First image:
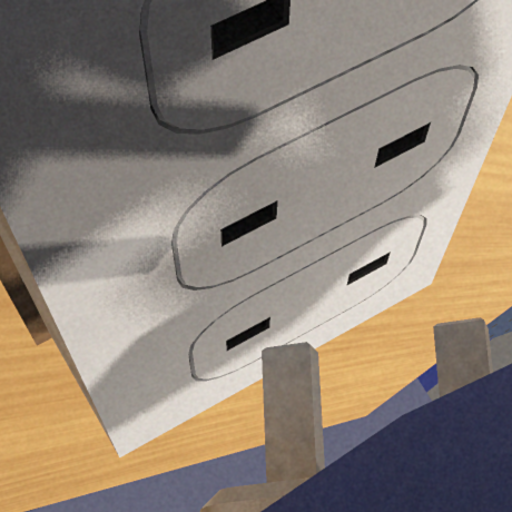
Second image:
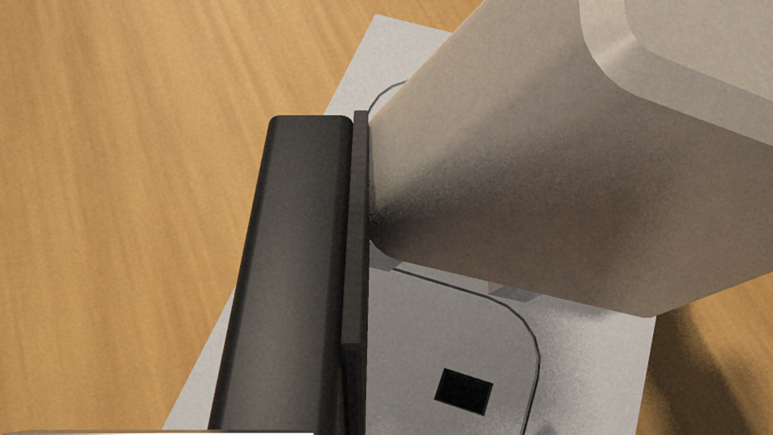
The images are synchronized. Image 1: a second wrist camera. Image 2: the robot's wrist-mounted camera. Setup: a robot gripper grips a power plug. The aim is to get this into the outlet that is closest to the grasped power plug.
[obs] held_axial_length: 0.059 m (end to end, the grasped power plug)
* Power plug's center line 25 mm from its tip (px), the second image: [549, 202]
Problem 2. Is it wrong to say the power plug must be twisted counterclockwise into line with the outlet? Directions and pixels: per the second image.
Yes
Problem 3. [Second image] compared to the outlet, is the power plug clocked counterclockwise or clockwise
counterclockwise
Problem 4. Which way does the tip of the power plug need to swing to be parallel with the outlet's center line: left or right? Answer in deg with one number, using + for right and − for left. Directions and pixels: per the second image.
27
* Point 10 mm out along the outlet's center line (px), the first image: [370, 249]
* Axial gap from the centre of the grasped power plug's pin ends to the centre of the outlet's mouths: 17.9 mm
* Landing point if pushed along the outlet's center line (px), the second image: [430, 330]
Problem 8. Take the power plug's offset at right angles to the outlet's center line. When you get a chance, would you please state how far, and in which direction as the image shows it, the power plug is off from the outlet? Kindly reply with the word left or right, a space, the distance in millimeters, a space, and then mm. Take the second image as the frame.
right 5.0 mm
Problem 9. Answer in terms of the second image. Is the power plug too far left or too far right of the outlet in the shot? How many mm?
Right, 5.0 mm
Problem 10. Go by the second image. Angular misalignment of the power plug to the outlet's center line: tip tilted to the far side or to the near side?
Far side
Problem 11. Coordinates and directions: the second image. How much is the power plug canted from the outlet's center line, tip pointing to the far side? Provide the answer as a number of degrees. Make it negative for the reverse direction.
7
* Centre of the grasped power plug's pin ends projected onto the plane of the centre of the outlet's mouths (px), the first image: [301, 221]
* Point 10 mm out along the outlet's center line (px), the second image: [395, 339]
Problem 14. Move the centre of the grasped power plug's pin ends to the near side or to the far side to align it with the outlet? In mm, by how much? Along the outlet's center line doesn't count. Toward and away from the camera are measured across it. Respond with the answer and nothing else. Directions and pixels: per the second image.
7.1 mm to the near side
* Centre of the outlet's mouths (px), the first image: [327, 183]
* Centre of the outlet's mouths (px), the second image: [393, 368]
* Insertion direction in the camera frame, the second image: [-0.02, 0.57, 0.82]
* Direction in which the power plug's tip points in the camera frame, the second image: [-0.46, 0.37, 0.81]
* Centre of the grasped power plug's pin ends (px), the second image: [438, 270]
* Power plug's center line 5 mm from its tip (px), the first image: [377, 374]
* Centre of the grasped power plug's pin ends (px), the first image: [374, 336]
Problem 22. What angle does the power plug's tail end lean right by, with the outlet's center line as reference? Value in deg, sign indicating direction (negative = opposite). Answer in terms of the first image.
-27
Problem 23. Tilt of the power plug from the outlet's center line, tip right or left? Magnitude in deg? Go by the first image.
27° right
